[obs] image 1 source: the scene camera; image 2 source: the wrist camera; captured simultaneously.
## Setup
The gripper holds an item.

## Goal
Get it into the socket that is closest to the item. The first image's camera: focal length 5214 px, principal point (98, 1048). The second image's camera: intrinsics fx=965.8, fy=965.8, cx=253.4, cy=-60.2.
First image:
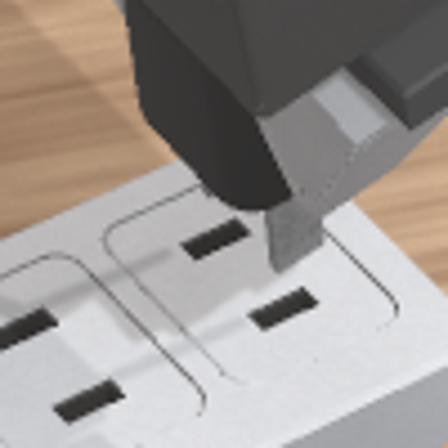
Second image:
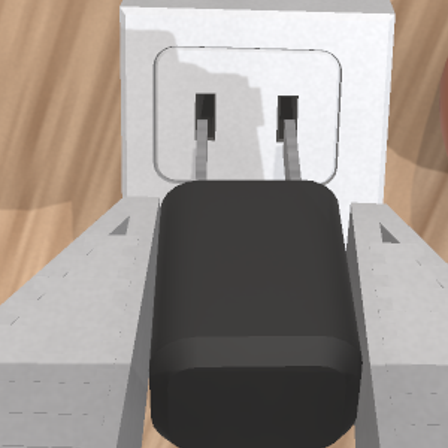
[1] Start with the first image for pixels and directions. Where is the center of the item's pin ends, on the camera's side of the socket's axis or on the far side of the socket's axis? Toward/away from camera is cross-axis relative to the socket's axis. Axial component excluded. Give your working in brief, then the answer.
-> The first image: tip at (263, 219), socket at (249, 274)
The second image: tip at (245, 134), socket at (246, 118)
Let g be the gap along the axis, d the offset away from the first image's camera, and s the offset to the right in the first image
s ≈ 0.8 mm
In the first image it looks 6.0 mm out along the axis: 0.71 g + 0.71 d = 6.0
In the second image it looks 2.4 mm out along the axis: 0.43 g - 0.58 d - 0.69 s = 2.4
Solving: g = 7.8 mm, d = 0.7 mm
=> Far side
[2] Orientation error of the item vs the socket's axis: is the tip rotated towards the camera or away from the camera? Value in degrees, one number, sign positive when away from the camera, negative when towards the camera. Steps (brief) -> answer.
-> If it were straight, the item would be seen about 46° from end-on
It's seen about 35° from end-on
Its tail end leans 46 - 35 = 11° towards the camera, so its tip points away from the camera
=> 11
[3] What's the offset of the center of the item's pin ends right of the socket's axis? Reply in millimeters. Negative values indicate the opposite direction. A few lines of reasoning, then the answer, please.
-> Tip at (263, 219), socket at (249, 274)
Gap along the axis ≈ 7.9 mm
Pushed straight in, it lands at (257, 270)
Its miss has a component of 7.3 px right
Scale that way ≈ 9.01 px/mm
Offset = 7.3 / 9.01 = 0.8 mm
=> 0.8
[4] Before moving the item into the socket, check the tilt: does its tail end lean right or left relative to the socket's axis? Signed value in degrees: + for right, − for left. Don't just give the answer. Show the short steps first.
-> Tip at (263, 219)
10 mm back along its center line: (256, 166)
If it were straight, that would be at (271, 153)
The difference has a component of 13.3 px left
At about 9.24 px/mm, that's 13.3 / 9.24 = 1.4 mm
Its tail end leans asin(1.4 / 10) = 8° that way, so its tip points right
=> -8
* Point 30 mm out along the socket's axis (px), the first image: (273, 73)
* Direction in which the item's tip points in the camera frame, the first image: [0.10, 0.43, 0.89]
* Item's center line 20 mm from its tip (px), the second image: (249, 236)
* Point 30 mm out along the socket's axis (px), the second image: (240, 222)
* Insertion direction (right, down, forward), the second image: [0.01, -0.26, 0.97]
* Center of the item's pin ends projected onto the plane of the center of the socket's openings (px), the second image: (246, 112)
